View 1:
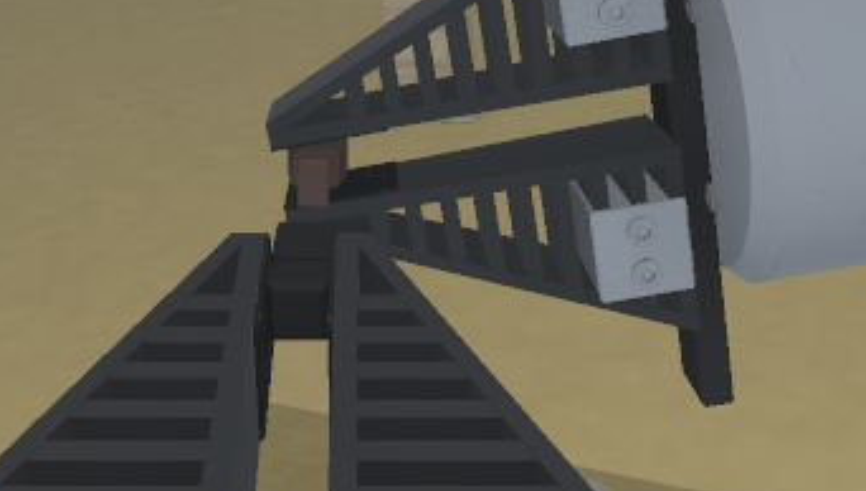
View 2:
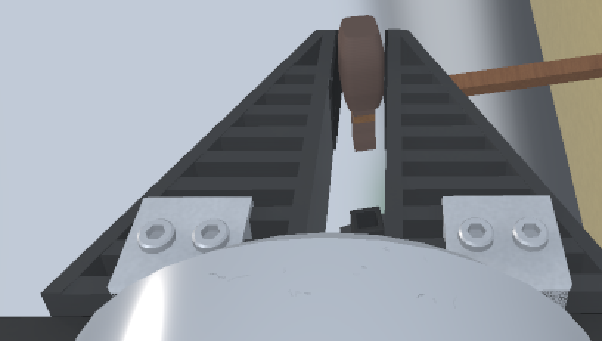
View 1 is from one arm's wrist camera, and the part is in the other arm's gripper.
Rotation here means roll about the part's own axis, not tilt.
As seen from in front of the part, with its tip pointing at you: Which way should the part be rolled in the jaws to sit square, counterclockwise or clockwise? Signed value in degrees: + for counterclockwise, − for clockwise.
11
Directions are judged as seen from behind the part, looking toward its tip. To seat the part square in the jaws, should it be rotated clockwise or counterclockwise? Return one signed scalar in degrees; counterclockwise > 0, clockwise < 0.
-11
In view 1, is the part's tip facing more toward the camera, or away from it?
toward
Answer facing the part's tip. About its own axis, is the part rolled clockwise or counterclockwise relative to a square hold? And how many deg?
clockwise, 11°
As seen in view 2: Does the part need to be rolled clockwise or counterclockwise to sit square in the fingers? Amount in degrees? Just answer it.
clockwise, 11°
